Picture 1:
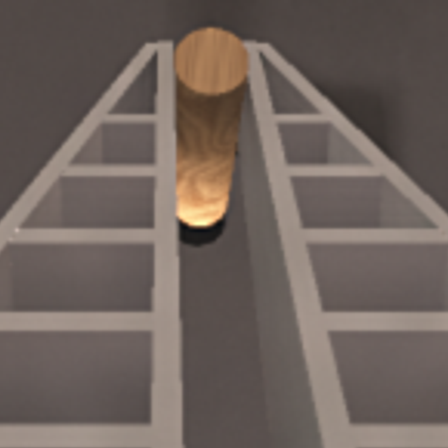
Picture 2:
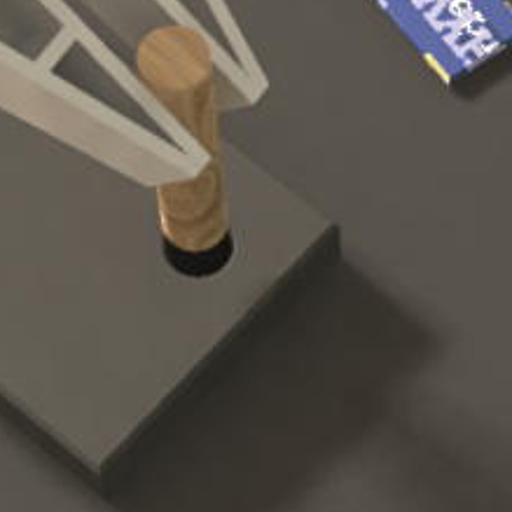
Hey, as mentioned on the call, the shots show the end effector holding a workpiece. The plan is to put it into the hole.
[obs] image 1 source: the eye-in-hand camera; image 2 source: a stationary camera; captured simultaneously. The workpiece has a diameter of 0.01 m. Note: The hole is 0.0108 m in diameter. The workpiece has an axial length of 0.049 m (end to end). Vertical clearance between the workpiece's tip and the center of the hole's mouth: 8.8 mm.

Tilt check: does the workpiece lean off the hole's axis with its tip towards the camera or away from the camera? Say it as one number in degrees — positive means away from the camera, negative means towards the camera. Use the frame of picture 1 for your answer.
0
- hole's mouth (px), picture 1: x=196, y=217
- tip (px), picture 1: x=199, y=198
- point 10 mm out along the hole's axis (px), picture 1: x=198, y=196
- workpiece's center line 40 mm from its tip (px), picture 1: x=208, y=94
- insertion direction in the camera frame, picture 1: [0.00, 0.44, 0.90]
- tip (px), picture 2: x=195, y=221
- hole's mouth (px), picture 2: x=198, y=245
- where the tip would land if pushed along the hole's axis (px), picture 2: x=198, y=246
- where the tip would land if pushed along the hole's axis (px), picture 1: x=198, y=216
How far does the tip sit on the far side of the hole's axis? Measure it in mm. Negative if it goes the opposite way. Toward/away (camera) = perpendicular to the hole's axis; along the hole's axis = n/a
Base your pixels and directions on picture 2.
0
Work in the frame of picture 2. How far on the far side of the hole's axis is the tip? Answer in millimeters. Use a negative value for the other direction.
0
